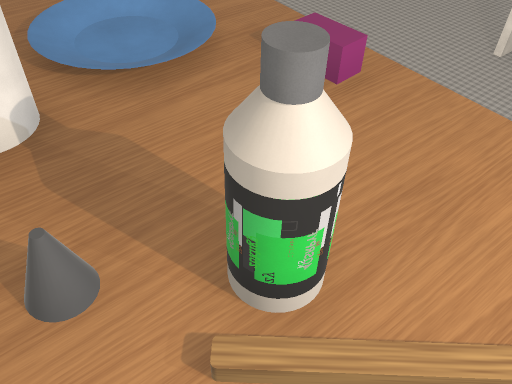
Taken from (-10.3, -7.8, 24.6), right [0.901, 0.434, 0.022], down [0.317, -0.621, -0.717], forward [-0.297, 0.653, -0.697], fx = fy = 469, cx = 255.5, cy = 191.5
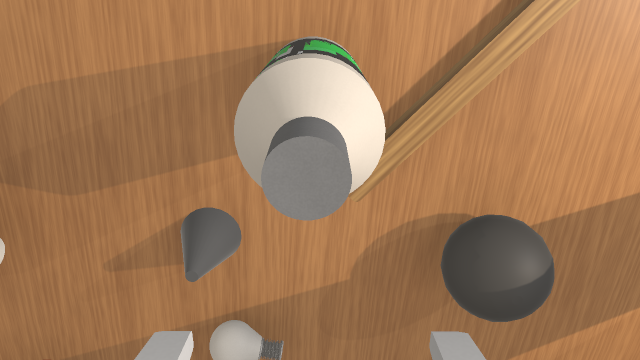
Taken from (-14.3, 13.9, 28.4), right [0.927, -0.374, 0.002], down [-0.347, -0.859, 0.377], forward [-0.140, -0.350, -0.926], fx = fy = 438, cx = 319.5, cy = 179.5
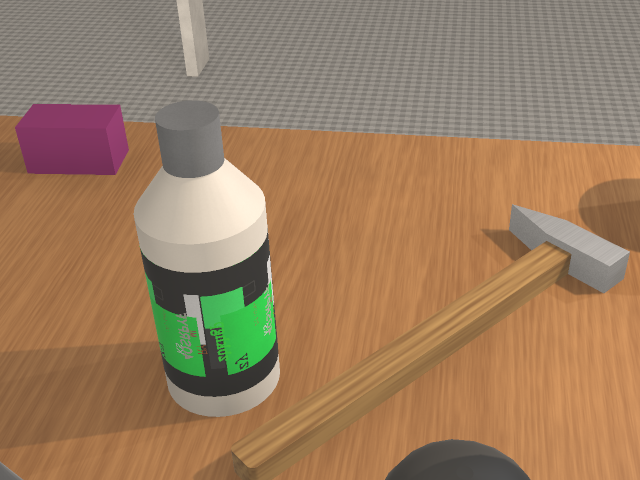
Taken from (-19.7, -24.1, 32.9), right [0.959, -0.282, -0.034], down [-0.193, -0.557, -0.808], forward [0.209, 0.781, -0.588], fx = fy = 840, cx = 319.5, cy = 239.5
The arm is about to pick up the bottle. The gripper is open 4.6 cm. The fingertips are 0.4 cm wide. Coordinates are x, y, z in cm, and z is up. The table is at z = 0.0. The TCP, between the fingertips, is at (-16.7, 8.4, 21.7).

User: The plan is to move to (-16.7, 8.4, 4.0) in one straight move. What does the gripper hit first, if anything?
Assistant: The bottle

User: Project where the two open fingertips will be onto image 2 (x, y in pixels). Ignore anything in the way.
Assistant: (276, 116) and (357, 116)
